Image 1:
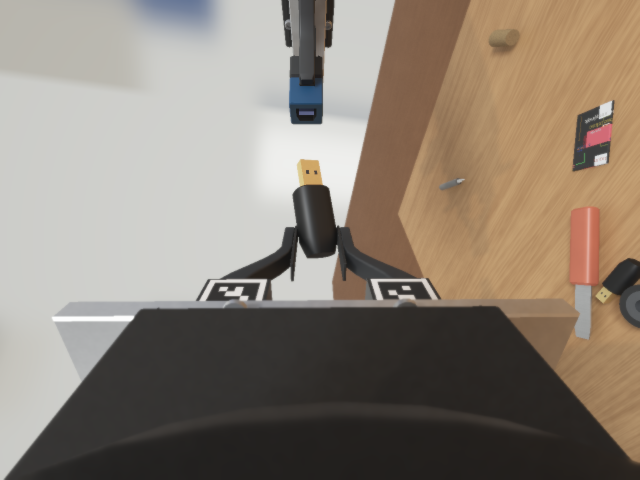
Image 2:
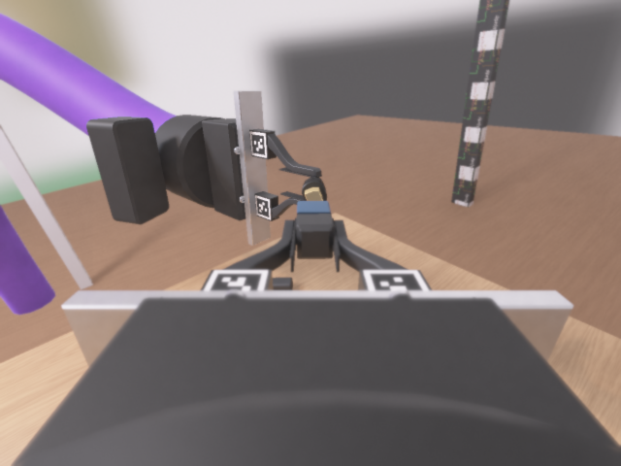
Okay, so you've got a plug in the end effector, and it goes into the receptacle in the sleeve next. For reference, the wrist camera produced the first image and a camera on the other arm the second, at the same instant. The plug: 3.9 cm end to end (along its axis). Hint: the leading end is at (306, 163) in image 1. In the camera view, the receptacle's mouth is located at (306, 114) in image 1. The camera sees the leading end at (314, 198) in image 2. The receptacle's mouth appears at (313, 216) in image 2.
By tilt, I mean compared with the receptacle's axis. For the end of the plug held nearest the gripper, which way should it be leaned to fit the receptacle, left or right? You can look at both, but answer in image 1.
left

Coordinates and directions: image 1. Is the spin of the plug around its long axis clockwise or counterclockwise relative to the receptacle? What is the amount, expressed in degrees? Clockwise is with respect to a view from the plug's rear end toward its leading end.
Clockwise, 22 degrees

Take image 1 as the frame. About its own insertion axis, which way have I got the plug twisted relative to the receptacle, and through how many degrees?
Clockwise, through 22 degrees.

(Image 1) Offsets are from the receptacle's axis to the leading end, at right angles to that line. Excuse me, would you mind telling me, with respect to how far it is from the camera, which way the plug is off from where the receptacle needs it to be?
Too far from the camera

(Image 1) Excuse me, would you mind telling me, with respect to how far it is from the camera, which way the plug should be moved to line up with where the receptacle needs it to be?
Nearer the camera

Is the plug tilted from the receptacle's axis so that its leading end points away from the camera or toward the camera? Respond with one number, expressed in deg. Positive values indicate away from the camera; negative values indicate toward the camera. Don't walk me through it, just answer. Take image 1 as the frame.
-2

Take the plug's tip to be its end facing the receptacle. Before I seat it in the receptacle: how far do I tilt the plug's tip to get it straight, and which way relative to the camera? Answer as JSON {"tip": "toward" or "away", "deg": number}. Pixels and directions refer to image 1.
{"tip": "away", "deg": 2}

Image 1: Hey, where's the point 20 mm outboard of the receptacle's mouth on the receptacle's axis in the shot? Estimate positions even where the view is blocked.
(306, 156)

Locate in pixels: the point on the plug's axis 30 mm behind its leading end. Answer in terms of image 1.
(317, 234)

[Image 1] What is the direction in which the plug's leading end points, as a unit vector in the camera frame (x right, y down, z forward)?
[-0.15, -0.96, 0.24]

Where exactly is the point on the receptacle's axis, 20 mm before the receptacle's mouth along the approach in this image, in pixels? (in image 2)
(311, 200)

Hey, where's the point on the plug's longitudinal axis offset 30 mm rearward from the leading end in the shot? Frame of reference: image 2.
(314, 189)

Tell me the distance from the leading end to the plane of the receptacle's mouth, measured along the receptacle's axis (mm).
23 mm

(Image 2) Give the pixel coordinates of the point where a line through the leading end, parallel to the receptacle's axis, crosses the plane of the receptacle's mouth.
(315, 216)

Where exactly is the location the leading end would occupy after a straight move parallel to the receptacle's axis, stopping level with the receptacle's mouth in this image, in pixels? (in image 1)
(306, 116)

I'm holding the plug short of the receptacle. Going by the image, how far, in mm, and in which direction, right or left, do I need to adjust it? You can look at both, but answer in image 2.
1 mm, left
